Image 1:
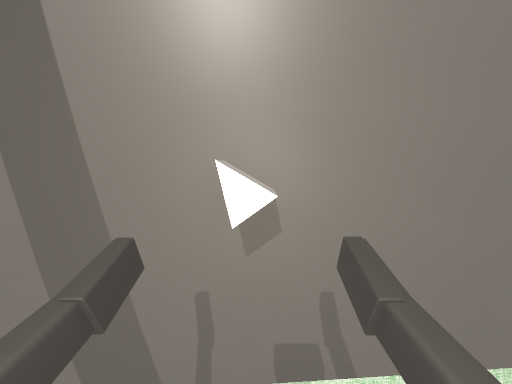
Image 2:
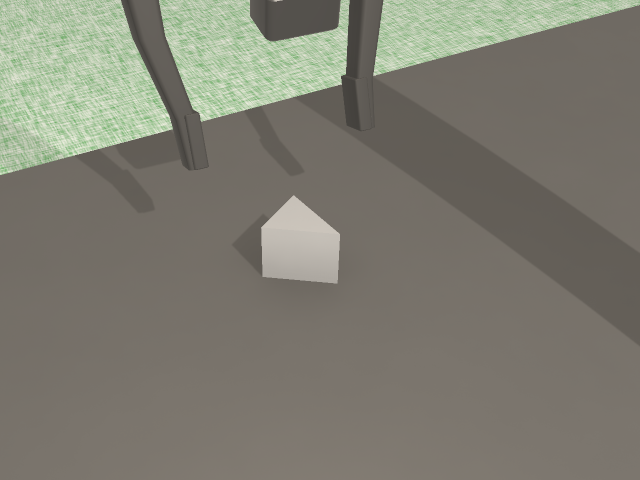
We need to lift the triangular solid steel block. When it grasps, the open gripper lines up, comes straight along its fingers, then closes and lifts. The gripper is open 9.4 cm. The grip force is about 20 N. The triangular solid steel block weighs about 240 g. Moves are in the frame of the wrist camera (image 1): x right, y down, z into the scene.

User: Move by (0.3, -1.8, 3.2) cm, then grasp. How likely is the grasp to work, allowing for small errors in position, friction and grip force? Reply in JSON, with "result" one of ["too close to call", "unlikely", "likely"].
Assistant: {"result": "unlikely"}

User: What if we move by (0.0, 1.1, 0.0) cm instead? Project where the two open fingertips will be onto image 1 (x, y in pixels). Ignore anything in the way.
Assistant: (140, 276) and (339, 276)

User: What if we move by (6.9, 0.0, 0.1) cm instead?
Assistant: (285, 253) and (486, 252)

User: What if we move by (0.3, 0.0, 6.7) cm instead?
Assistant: (191, 228) and (309, 227)

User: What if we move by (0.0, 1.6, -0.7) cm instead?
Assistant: (130, 295) and (345, 295)
